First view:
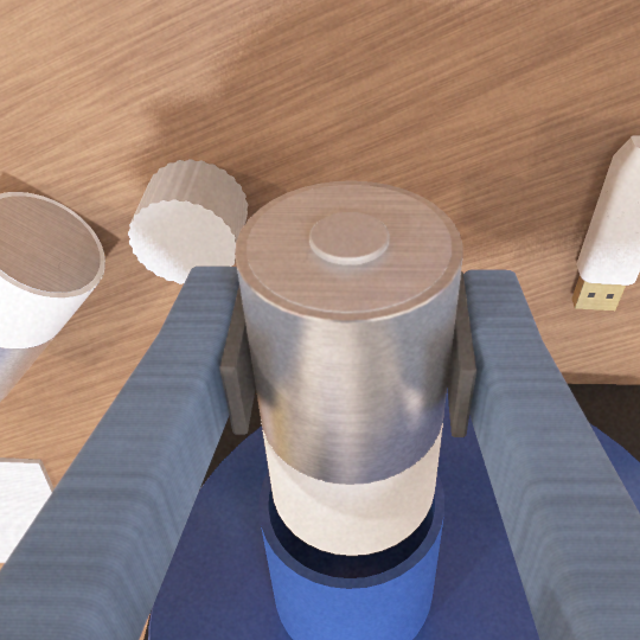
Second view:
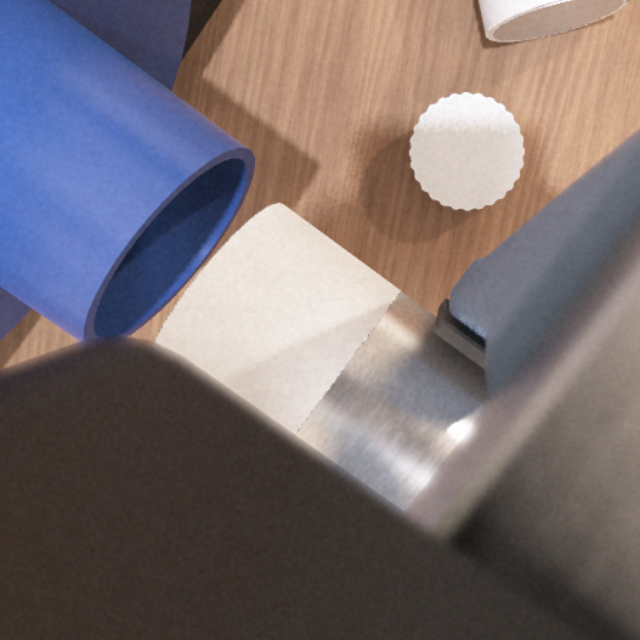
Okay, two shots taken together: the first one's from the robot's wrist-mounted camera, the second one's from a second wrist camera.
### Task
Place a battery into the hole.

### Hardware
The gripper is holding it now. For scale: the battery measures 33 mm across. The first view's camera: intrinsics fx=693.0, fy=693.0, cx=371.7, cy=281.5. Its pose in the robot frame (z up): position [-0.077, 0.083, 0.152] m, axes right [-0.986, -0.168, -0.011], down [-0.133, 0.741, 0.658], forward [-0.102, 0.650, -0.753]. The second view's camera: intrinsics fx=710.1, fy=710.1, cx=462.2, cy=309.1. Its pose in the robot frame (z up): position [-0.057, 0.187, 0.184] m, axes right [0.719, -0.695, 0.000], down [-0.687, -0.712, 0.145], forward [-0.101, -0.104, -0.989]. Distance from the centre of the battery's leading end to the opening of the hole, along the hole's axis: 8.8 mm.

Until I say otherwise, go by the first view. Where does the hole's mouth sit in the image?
(352, 497)
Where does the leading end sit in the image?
(353, 478)
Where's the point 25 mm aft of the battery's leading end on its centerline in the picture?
(352, 399)
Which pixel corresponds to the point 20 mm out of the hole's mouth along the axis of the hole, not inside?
(350, 440)
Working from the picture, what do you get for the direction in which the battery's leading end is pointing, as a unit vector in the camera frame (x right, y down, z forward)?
[-0.01, 0.75, 0.66]
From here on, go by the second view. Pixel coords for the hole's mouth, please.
(176, 249)
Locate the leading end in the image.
(218, 285)
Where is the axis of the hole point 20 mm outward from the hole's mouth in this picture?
(280, 323)
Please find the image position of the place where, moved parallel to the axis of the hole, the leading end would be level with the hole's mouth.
(171, 252)
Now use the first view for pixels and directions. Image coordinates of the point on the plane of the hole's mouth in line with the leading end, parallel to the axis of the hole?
(354, 502)
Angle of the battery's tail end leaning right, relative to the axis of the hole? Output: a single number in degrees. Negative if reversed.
0
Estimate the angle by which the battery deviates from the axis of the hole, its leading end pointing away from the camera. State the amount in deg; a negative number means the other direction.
0
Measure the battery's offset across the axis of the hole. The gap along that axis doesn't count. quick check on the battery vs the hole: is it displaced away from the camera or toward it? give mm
toward the camera, 1.3 mm
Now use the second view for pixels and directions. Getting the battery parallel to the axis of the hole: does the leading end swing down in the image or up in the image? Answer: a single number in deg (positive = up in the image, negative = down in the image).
0
